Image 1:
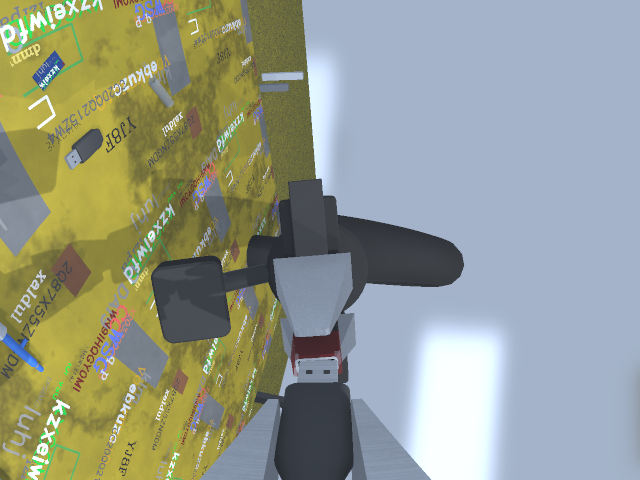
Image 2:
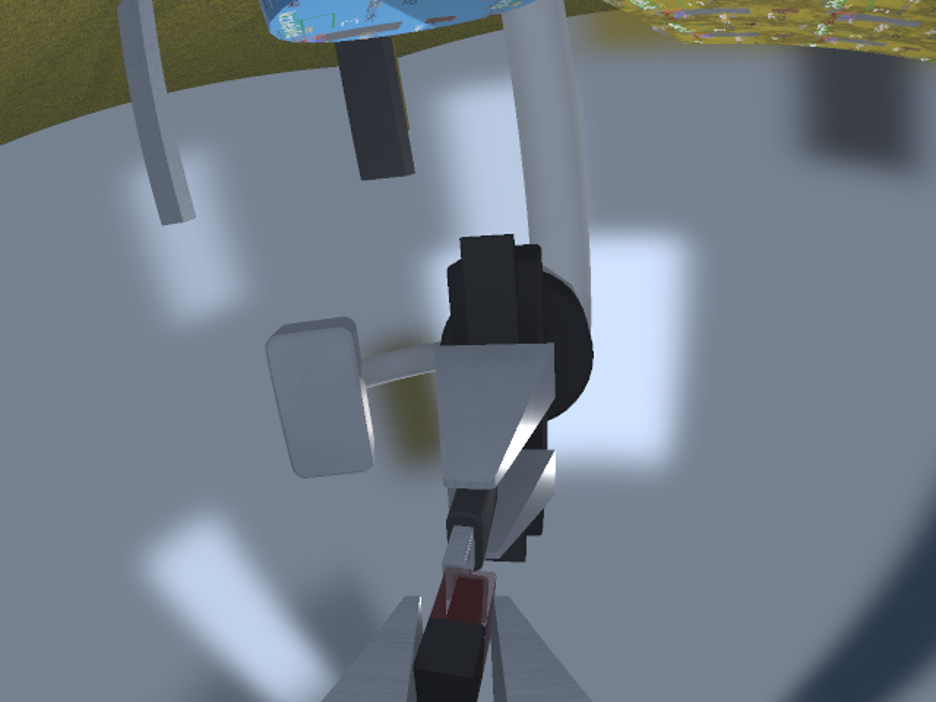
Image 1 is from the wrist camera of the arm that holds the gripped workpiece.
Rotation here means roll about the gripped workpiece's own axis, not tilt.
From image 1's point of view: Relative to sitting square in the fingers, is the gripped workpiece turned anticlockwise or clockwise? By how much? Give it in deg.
anticlockwise, 3°
